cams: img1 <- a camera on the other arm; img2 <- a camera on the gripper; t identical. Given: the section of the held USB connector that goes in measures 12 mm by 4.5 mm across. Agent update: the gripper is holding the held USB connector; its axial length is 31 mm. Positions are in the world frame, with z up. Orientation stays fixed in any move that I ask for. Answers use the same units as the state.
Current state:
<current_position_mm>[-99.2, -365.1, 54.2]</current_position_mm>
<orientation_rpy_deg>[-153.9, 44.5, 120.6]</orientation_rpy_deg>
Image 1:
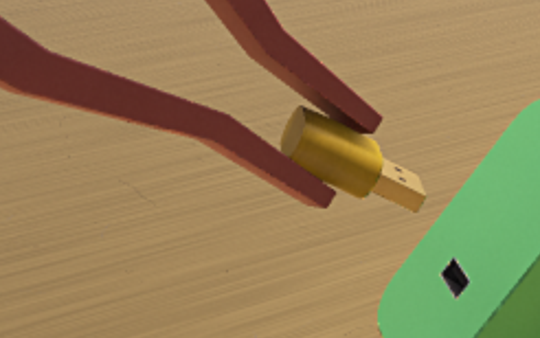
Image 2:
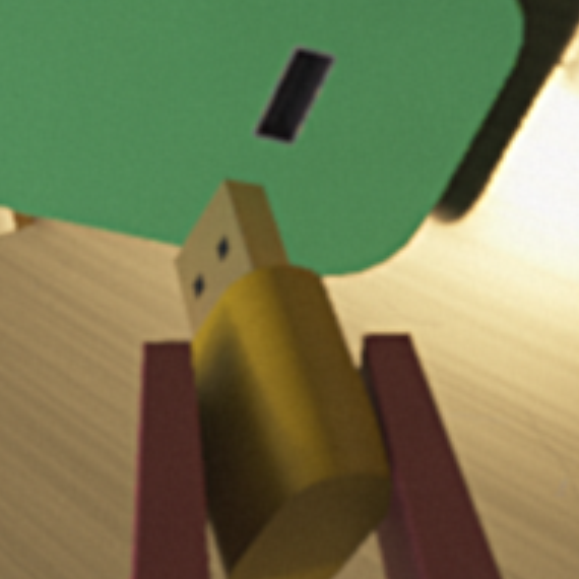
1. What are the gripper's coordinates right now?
[-99.2, -365.1, 54.2]
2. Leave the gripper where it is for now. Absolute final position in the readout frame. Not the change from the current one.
[-99.2, -365.1, 54.2]
